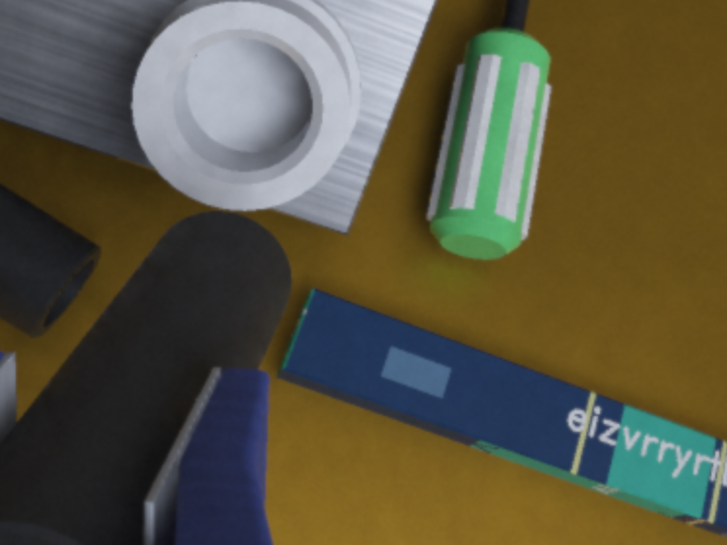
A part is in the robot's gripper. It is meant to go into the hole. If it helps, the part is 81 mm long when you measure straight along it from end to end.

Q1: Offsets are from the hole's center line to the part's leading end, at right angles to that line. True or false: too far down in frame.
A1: True
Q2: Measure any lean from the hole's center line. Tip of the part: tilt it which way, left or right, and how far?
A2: 7° to the left
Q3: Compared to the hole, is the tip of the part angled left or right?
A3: Right.
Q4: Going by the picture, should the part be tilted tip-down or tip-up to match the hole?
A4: tip-down
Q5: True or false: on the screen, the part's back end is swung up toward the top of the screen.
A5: False
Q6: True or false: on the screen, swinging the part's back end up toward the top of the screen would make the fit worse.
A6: False
